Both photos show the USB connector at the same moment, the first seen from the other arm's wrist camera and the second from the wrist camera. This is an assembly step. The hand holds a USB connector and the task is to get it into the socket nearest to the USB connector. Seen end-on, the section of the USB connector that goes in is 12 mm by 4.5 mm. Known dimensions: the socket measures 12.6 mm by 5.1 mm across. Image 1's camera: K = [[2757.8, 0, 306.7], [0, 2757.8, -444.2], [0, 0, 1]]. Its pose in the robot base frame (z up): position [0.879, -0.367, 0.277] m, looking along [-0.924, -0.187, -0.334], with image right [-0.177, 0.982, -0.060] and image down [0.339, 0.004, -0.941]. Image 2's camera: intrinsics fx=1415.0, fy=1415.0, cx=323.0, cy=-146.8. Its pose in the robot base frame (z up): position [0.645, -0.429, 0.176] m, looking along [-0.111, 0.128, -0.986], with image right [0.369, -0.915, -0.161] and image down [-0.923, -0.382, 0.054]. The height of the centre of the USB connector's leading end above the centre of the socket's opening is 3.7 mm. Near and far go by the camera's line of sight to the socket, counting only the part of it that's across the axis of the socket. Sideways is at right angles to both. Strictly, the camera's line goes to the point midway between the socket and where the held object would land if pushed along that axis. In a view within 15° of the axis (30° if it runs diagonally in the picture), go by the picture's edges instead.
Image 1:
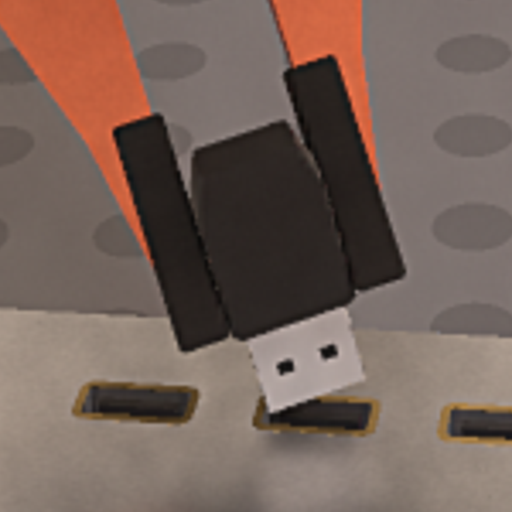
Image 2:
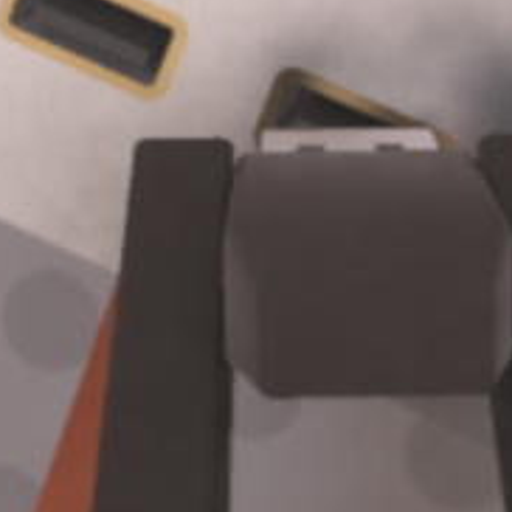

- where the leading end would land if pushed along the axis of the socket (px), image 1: (316, 412)
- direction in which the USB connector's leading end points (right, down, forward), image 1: [0.23, 0.89, 0.38]
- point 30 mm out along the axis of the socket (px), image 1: (301, 193)
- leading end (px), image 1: (314, 386)
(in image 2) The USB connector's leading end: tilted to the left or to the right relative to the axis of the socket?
left
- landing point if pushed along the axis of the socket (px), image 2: (354, 146)
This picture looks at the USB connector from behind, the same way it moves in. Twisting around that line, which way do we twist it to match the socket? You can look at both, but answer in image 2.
Clockwise.
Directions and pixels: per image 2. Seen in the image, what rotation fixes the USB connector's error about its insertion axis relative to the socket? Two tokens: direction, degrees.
clockwise 23
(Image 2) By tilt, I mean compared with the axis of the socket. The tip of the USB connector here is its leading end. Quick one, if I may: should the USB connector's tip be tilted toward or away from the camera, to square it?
Toward
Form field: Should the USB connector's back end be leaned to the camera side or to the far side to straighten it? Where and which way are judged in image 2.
The back end should be leaned 6° to the far side.
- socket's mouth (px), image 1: (316, 413)
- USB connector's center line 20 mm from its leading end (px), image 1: (273, 249)
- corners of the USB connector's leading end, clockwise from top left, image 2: (262, 130), (430, 127), (431, 190), (263, 192)
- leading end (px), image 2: (347, 160)
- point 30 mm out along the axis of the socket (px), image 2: (275, 288)
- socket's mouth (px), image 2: (354, 143)
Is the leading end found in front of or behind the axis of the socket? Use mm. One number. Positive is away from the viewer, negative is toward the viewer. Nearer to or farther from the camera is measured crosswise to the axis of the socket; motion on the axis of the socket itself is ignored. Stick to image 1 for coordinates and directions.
0.2
